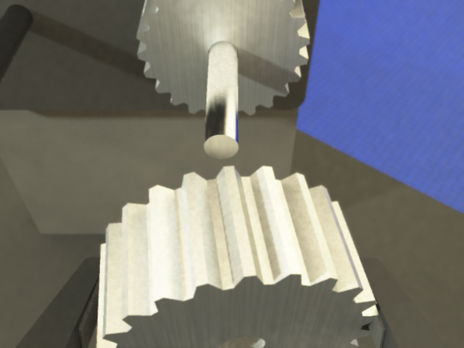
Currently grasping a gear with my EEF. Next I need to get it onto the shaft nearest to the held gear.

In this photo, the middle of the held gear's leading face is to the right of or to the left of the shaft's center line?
Right
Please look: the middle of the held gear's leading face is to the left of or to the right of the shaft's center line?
Right
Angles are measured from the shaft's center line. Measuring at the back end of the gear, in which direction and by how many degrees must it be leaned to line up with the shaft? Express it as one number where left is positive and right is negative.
+8°
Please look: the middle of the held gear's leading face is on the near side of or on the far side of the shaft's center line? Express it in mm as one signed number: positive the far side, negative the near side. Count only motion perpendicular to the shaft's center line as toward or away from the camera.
+5
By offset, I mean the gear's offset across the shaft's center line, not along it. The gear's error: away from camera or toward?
Away from the camera.
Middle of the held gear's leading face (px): (225, 248)
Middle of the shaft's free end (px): (221, 147)
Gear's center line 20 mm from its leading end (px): (239, 337)
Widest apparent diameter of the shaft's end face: 34 px
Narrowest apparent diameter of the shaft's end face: 24 px
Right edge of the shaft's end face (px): (238, 147)
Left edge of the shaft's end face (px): (204, 146)
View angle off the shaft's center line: 45 degrees
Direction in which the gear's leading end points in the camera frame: [-0.15, -0.74, 0.66]
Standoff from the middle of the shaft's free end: 26 mm
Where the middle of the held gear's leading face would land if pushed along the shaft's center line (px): (226, 161)
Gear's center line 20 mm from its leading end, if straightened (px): (224, 339)
